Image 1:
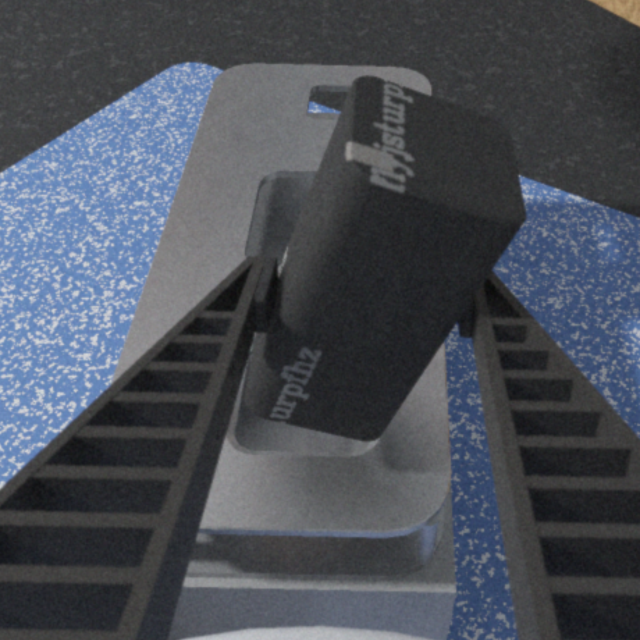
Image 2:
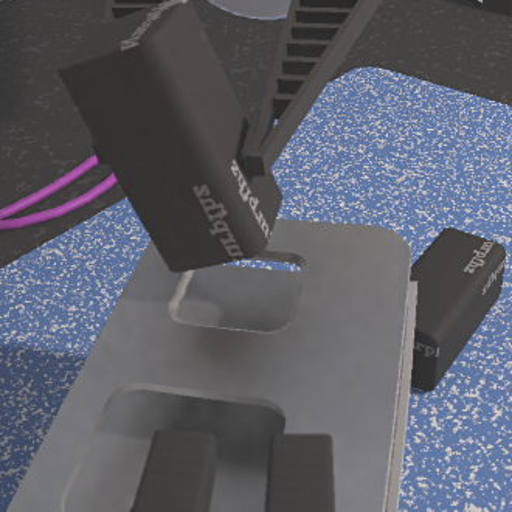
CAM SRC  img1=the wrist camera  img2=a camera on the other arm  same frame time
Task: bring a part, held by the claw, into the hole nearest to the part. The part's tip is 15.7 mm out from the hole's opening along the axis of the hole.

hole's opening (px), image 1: (307, 390)
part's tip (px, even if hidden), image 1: (319, 373)
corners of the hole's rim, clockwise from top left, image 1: (250, 337), (376, 340), (372, 450), (230, 446)
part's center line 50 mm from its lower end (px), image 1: (396, 223)
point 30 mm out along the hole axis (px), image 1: (300, 312)
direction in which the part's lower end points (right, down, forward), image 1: [-0.36, 0.67, 0.64]
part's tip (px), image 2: (227, 232)
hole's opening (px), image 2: (239, 286)
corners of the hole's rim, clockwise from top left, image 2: (201, 248), (304, 257), (284, 330), (169, 317)
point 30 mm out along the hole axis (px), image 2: (231, 206)
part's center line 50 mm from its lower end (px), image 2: (153, 92)
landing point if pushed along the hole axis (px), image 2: (231, 272)
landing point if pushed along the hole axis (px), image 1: (321, 411)

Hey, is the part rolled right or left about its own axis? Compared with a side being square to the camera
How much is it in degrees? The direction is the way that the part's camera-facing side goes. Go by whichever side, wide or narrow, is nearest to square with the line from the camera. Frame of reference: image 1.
right, 17°

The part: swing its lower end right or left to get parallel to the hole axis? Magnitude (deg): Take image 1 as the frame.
right, 20°

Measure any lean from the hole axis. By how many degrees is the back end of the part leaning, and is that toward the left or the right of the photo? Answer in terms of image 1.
20°, toward the right.

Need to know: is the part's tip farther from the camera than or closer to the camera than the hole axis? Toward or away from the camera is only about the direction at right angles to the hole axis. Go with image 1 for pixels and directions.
closer

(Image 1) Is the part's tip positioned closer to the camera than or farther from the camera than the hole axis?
closer
